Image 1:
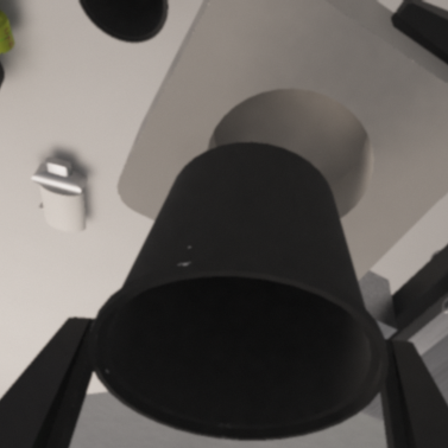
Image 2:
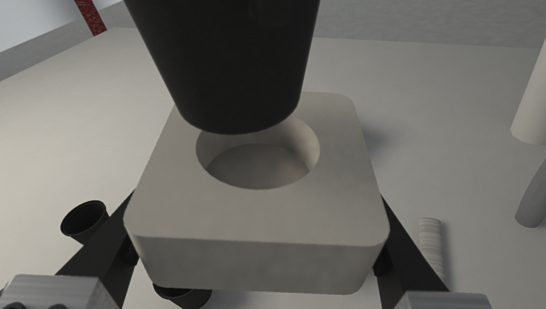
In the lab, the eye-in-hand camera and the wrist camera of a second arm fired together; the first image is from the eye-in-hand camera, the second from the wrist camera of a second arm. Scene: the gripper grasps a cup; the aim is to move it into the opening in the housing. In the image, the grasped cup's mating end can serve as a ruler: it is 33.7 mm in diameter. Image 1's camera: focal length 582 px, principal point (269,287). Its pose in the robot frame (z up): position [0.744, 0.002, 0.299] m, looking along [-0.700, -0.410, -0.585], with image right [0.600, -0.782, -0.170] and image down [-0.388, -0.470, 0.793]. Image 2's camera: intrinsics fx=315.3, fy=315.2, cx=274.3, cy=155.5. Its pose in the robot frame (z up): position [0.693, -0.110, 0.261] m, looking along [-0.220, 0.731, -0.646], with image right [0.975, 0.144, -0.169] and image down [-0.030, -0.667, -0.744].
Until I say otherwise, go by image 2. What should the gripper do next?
Tilt the cup's rear end 4.4° right, pivoting on its leading end. Shift the cup 5.4 mm right and 5.5 mm to the near side. Then slide it straight in.
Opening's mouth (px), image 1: (289,168)
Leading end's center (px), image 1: (252,211)
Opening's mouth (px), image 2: (258,143)
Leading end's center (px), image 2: (239,95)
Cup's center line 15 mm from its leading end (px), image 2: (232,43)
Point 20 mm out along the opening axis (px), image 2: (259,82)
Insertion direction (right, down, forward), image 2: [-0.05, 0.73, 0.68]
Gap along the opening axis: 13.0 mm
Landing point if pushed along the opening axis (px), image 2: (240,131)
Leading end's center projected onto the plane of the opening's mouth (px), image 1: (255,176)
